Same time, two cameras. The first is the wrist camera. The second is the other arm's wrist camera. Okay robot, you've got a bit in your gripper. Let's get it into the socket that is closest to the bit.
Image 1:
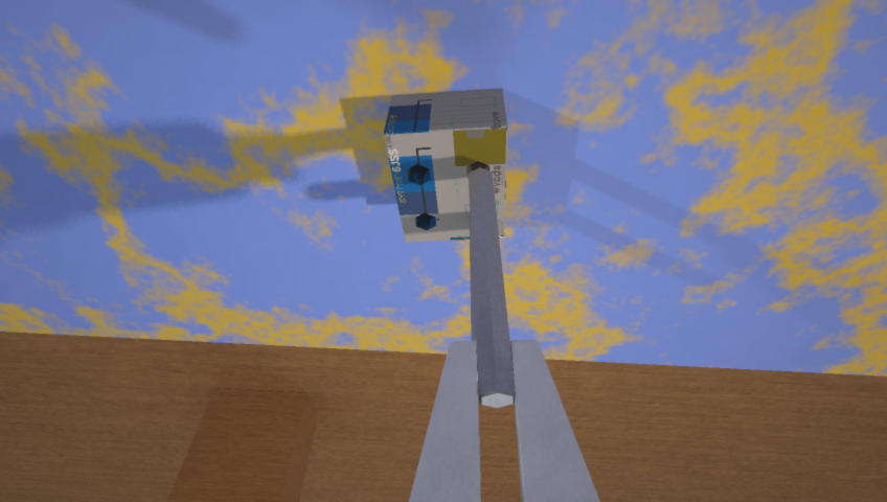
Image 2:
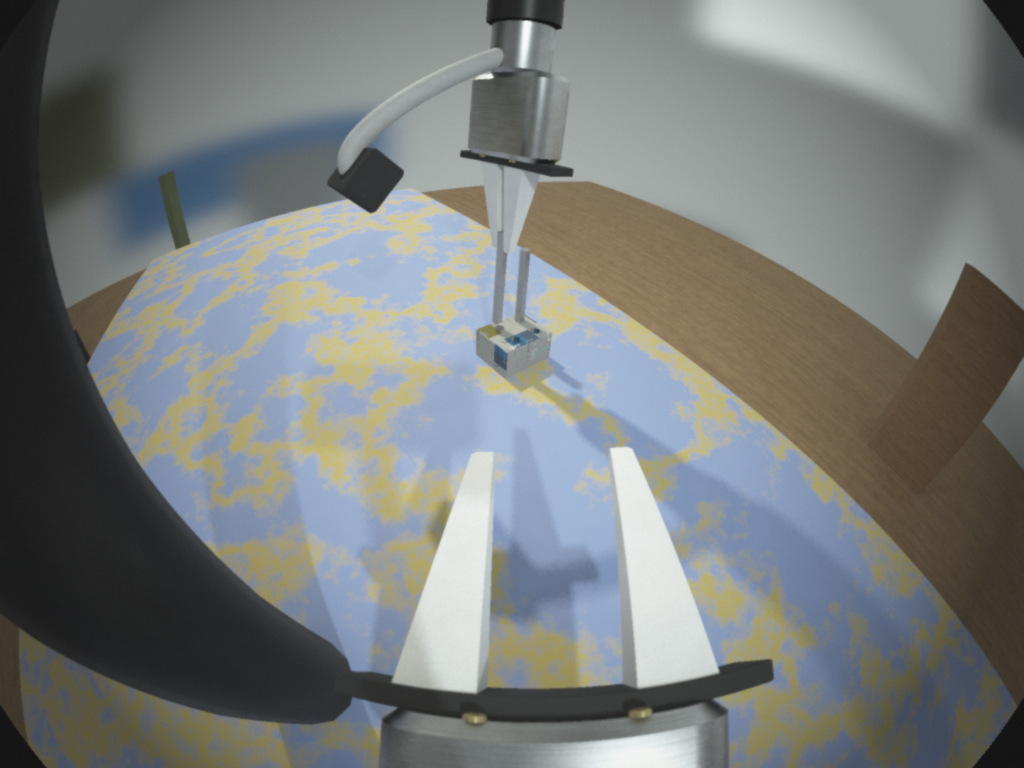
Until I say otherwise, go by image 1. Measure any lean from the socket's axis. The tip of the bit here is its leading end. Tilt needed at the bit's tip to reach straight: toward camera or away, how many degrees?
Away, 2.5°
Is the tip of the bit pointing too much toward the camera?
Yes
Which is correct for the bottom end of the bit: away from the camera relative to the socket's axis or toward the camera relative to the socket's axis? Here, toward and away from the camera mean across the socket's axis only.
Toward
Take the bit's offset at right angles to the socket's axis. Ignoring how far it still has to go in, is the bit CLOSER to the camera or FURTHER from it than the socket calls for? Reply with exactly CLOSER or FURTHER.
CLOSER
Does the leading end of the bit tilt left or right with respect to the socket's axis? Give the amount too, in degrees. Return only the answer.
Left, 1.1°
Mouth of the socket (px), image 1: [478, 171]
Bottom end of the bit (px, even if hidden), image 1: [480, 177]
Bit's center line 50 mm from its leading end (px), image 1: [489, 293]
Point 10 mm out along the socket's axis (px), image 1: [478, 189]
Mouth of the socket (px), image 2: [499, 327]
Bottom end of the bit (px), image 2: [496, 321]
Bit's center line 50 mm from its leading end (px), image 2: [500, 267]
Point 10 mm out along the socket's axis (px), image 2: [499, 318]
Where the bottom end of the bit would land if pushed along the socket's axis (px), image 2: [496, 328]
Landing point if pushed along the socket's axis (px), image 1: [479, 165]
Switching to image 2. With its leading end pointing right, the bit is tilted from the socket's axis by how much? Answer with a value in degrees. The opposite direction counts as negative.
-1.3
